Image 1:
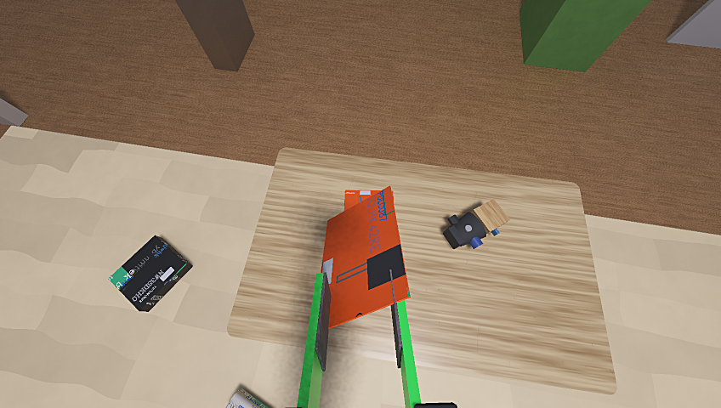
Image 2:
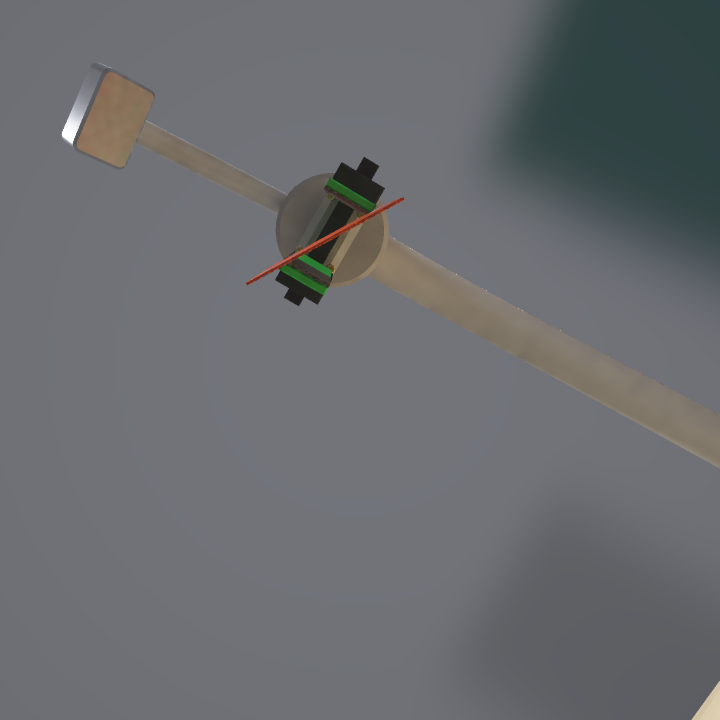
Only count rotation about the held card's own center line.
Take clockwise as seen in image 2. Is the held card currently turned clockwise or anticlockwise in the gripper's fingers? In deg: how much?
31° clockwise
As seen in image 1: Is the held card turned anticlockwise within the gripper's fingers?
Yes
